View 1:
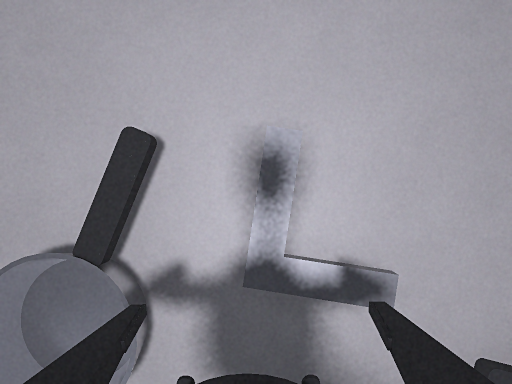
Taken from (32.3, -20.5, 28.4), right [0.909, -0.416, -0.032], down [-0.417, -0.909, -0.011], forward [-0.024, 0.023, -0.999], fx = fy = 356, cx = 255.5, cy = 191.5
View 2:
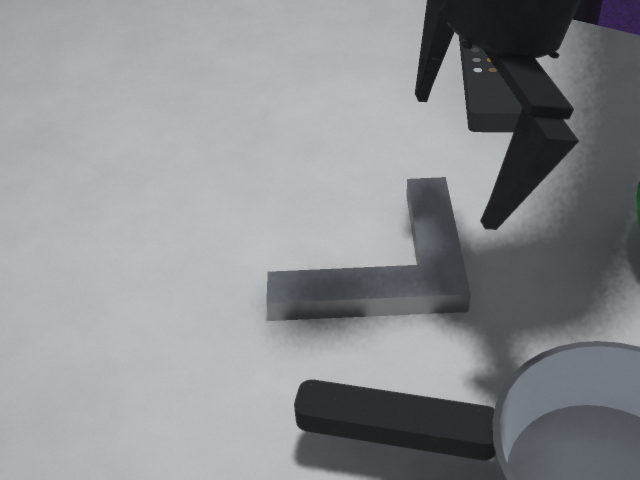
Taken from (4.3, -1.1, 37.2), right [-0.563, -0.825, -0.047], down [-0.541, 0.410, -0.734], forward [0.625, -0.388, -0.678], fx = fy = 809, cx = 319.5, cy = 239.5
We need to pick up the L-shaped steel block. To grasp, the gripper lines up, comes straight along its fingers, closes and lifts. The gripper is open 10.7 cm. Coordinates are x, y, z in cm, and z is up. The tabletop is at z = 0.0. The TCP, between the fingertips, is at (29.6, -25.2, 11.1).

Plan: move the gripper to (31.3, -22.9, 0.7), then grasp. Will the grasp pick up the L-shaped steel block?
Yes

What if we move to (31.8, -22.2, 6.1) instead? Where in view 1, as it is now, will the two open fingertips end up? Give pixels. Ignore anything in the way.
(186, 224) and (358, 221)

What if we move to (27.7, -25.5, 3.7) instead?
(160, 289) and (314, 287)
